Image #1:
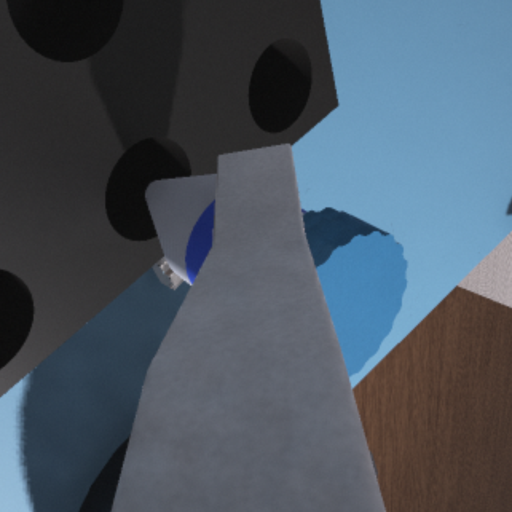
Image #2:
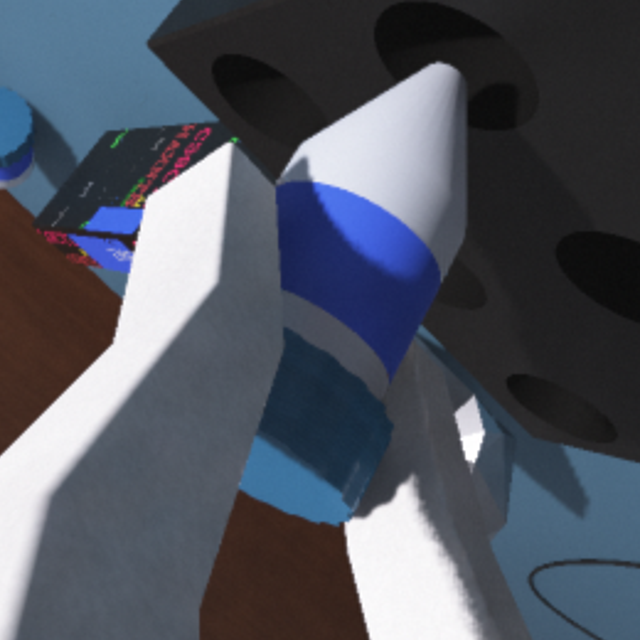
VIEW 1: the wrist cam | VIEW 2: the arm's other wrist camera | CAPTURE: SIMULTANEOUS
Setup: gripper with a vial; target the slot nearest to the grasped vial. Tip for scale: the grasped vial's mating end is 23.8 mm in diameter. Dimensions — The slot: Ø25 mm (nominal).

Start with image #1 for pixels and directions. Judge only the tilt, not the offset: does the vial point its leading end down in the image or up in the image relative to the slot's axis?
Up
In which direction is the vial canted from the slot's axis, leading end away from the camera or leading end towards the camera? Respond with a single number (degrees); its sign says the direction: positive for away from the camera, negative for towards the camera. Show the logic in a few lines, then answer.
Leading end at (156, 192)
50 mm back along its center line: (310, 290)
If it were straight, that would be at (331, 271)
The difference has a component of 10.2 px towards the camera
At about 2.99 px/mm, that's 10.2 / 2.99 = 3.4 mm
Its tail end leans asin(3.4 / 50) = 4° that way, so its leading end points away from the camera
Answer: 4
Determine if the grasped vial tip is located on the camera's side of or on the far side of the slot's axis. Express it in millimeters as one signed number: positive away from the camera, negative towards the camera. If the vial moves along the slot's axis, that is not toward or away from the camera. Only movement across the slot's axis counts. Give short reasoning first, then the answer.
Image #1: leading end at (156, 192), slot at (150, 189)
Image #2: leading end at (445, 79), slot at (453, 68)
Let g be the gap along the axis, d the offset away from image #1's camera, and s the offset downward in image #1
s ≈ 0.0 mm
In image #1 it looks 1.4 mm out along the axis: 0.67 g + 0.74 d = 1.4
In image #2 it looks -0.1 mm across the axis (right is positive): -1.0 d - 0.09 s = -0.1
Solving: g = 2.0 mm, d = 0.1 mm
Answer: 0.1
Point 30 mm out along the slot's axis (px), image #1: (243, 231)
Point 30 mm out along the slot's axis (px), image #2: (339, 238)
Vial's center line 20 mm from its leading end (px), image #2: (382, 189)
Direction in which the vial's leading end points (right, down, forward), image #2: [0.49, -0.76, 0.42]
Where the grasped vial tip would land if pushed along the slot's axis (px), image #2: (452, 68)
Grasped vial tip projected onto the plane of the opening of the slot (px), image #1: (150, 189)
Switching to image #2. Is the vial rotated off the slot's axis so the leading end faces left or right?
Left
